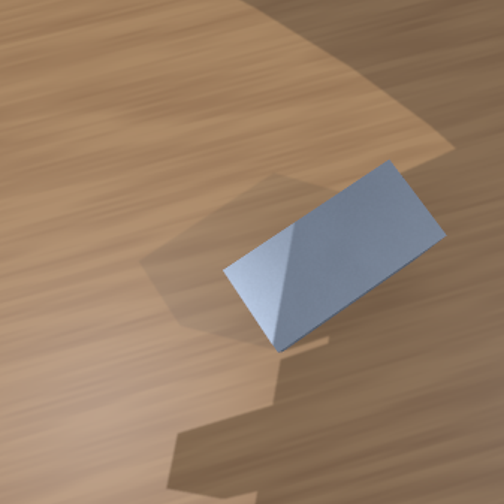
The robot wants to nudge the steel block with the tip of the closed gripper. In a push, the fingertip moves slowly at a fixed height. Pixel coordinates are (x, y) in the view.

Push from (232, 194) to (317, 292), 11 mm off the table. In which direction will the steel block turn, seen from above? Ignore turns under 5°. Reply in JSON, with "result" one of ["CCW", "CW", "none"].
{"result": "CCW"}
